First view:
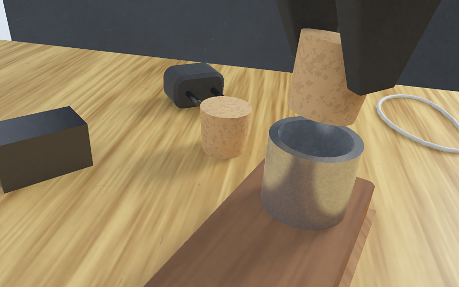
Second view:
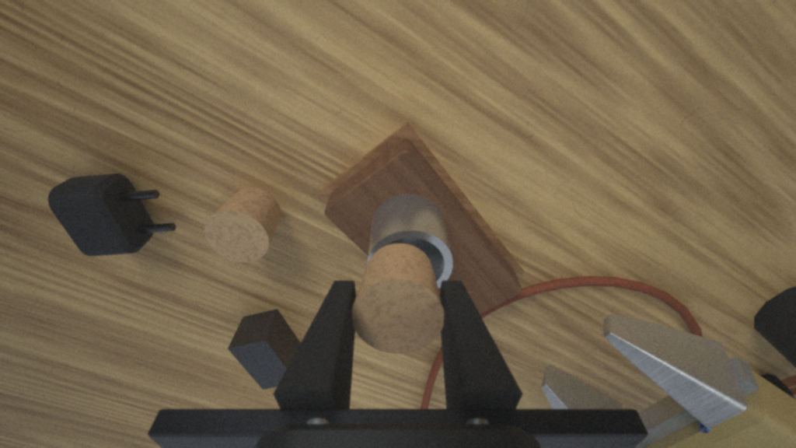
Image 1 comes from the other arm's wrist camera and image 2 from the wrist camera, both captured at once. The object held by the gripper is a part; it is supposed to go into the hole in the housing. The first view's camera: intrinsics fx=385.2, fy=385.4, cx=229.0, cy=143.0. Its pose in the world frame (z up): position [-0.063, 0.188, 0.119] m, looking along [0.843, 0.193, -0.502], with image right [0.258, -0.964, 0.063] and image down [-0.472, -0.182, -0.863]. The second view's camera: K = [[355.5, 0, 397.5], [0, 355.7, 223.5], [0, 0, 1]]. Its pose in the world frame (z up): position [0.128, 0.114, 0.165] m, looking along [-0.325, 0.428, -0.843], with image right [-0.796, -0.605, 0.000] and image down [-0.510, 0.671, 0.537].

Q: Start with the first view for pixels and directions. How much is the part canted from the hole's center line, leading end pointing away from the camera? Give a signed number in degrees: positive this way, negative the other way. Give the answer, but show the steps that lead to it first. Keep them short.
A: If it were straight, the part would be seen about 66° from end-on
It's seen about 73° from end-on
Its rear end leans 73 - 66 = 7° away from the camera, so its leading end points toward the camera
Answer: -7
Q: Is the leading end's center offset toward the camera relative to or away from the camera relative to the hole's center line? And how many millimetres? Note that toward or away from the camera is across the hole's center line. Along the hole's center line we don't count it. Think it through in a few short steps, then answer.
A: The first view: leading end at [320, 111], hole at [315, 137]
The second view: leading end at [399, 272], hole at [410, 266]
Let g be the gap along the axis, d the offset away from the first view's camera, and s the offset to the right in the first view
s ≈ 0.0 mm
In the first view it looks 9.7 mm out along the axis: 0.89 g + 0.46 d = 9.7
In the second view it looks 2.4 mm out along the axis: 0.63 g - 0.51 d - 0.58 s = 2.4
Solving: g = 8.1 mm, d = 5.3 mm
Answer: 5.3 mm away
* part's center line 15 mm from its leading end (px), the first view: [332, 73]
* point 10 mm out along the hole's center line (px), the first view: [320, 112]
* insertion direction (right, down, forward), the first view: [-0.06, 0.86, 0.50]
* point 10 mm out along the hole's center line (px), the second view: [410, 282]
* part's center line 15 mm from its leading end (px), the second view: [398, 295]
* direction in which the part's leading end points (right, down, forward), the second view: [0.03, -0.41, 0.91]
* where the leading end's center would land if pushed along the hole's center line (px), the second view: [399, 259]
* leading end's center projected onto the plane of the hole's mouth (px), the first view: [317, 130]
